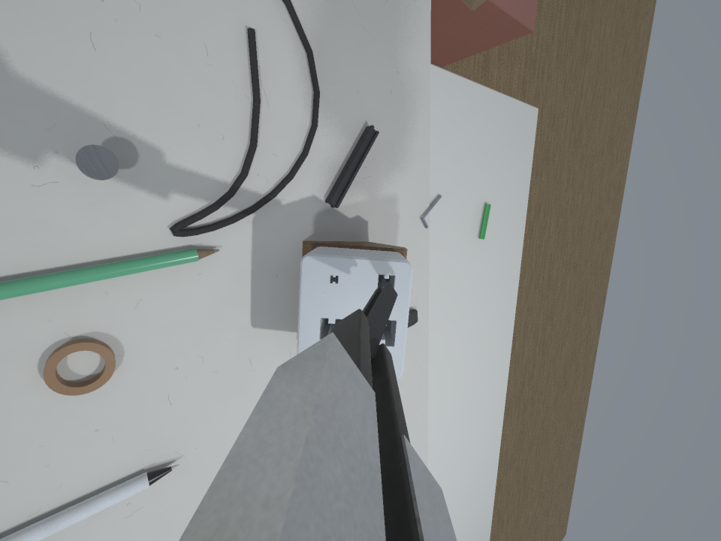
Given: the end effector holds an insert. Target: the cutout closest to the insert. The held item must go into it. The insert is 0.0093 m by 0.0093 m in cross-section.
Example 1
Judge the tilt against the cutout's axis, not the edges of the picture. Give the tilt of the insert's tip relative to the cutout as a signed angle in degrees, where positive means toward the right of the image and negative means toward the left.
+12°

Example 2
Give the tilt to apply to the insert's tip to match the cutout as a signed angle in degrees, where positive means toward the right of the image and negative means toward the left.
-12°

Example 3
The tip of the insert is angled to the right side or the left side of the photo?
It is angled to the right side.

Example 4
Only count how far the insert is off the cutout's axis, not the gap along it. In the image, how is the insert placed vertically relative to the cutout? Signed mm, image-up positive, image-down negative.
-1.1 mm

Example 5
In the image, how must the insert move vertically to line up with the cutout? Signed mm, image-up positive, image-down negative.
+1.1 mm

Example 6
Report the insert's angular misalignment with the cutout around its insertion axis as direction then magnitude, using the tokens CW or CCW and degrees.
CCW 37

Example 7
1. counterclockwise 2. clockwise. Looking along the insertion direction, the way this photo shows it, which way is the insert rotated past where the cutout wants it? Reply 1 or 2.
1

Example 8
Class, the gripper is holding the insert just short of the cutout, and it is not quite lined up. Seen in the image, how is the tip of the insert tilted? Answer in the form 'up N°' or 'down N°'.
up 3°
